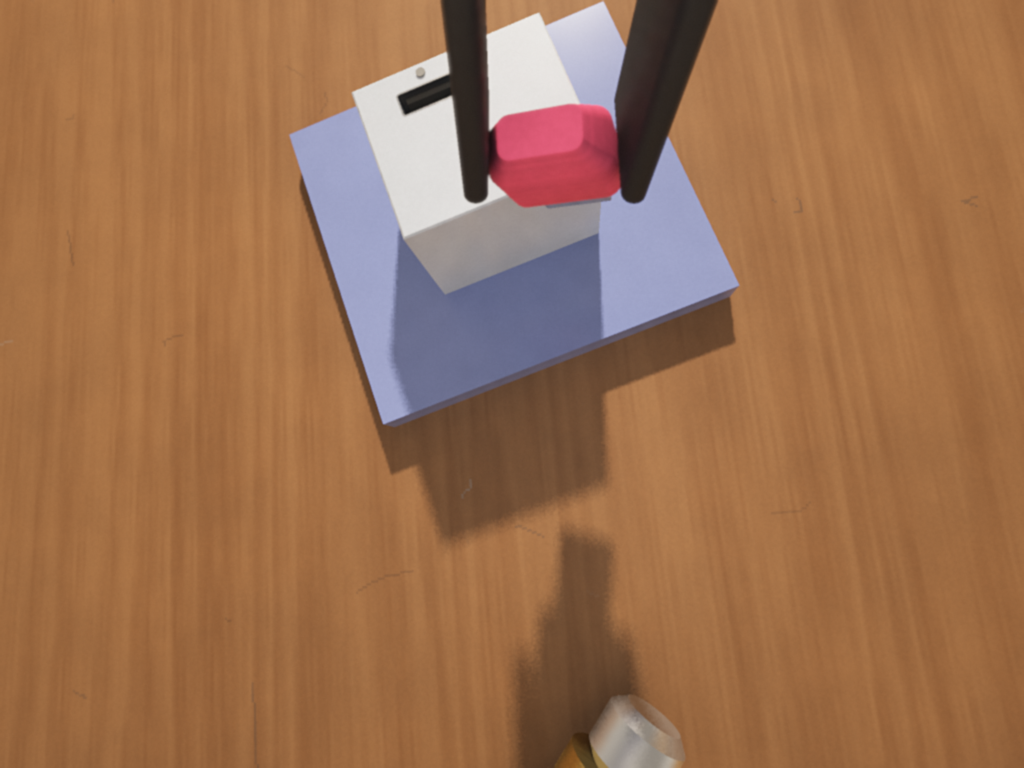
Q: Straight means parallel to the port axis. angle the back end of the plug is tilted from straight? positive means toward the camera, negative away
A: +10°
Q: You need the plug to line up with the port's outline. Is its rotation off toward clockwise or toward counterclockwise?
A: It's off toward clockwise.
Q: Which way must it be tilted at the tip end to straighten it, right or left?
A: left
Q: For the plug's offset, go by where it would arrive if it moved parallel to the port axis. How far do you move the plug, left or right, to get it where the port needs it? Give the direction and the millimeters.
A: 23.4 mm left
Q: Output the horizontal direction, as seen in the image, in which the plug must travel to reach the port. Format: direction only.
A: left
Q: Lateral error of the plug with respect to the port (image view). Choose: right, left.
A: Right
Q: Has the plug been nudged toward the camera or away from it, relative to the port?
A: Toward it
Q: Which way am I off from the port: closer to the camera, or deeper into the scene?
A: Closer to the camera.
